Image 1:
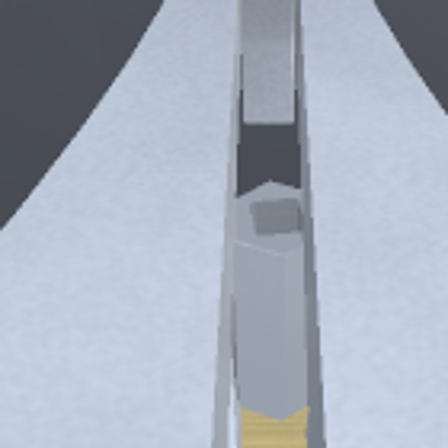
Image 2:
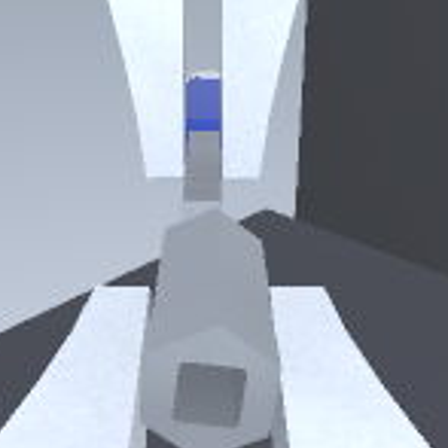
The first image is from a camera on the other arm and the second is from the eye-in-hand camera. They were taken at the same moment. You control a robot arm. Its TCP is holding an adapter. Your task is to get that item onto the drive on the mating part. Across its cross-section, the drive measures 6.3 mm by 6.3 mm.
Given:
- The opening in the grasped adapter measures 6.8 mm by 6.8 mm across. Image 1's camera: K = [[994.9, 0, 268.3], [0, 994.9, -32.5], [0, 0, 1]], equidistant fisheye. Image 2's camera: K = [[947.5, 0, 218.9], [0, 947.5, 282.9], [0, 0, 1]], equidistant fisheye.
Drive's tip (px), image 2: [202, 220]
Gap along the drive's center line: 19.0 mm
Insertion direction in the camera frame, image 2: [-0.01, -0.35, 0.94]
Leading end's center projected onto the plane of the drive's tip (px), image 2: [209, 219]
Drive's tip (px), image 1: [268, 106]
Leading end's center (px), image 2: [209, 260]
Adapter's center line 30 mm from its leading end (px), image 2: [209, 354]
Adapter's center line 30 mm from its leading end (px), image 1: [276, 349]
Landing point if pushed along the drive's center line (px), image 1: [278, 107]

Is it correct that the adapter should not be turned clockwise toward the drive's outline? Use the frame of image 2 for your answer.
Yes
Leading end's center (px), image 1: [277, 216]
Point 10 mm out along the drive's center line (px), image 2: [201, 240]
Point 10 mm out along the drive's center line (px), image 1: [268, 166]
